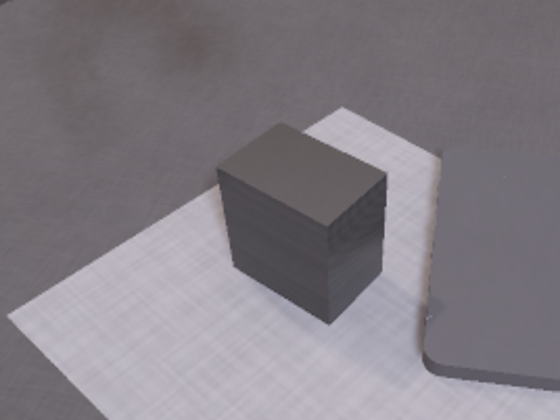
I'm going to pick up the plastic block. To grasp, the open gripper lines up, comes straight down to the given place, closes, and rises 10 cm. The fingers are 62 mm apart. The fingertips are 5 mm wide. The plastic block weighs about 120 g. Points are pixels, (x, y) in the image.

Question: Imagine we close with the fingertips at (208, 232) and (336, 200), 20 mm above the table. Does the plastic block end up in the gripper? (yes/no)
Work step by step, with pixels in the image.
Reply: Way in: clear.
The fingers overlap it by 40 mm from their tips.
They meet a corner or a slope.
That's too steep for friction to hold.
Answer: no
